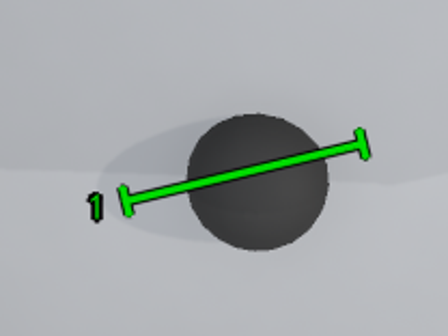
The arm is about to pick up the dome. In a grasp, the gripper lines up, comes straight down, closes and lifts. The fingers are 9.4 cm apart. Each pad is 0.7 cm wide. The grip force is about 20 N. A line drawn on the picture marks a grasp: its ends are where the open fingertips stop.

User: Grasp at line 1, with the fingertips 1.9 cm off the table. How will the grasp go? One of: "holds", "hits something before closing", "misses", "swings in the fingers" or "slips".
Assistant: slips
